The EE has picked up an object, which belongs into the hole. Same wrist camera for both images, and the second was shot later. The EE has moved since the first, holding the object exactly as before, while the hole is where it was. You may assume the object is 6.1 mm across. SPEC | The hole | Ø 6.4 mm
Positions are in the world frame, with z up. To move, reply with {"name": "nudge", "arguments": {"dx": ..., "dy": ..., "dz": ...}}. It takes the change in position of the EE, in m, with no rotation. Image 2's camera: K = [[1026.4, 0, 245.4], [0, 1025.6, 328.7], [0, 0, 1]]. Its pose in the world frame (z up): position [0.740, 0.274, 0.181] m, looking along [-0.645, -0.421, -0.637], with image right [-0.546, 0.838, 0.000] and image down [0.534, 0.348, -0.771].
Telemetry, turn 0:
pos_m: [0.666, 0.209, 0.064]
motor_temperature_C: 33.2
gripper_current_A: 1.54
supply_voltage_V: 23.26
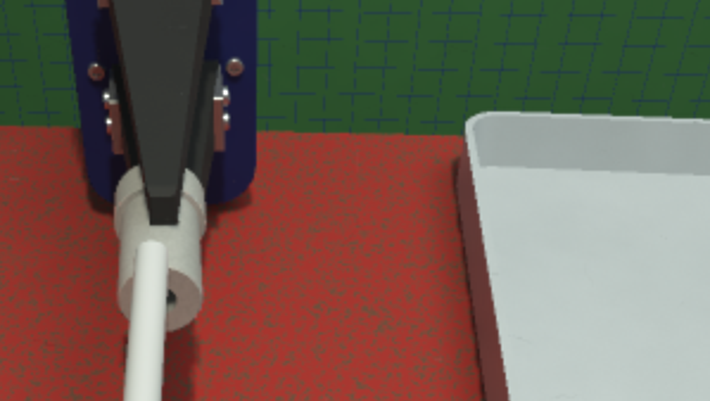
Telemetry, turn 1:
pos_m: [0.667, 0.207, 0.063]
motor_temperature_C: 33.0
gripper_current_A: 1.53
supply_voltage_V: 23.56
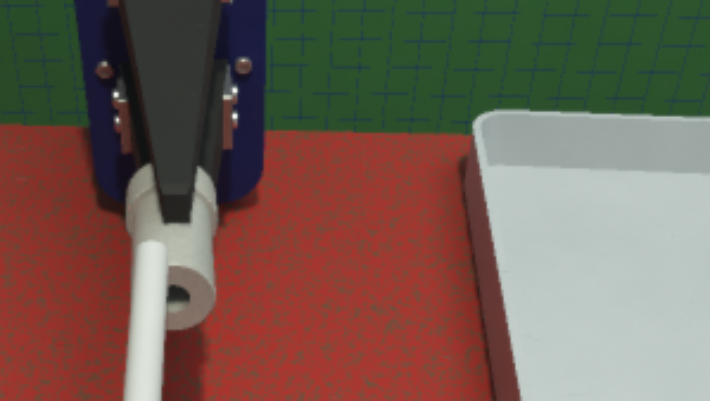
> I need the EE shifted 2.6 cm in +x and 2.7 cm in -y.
{"name": "nudge", "arguments": {"dx": 0.026, "dy": -0.027, "dz": 0.000}}
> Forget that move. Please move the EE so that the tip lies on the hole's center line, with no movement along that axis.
{"name": "nudge", "arguments": {"dx": -0.002, "dy": 0.003, "dz": -0.012}}
